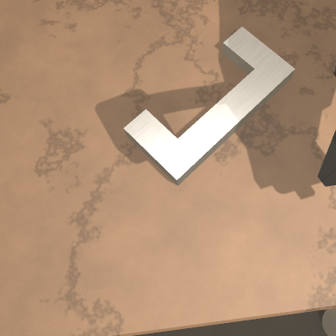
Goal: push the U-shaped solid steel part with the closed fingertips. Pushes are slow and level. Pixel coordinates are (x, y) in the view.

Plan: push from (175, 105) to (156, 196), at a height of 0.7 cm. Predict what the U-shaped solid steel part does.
It slides, and turns counterclockwise by about 25° (seen from above).
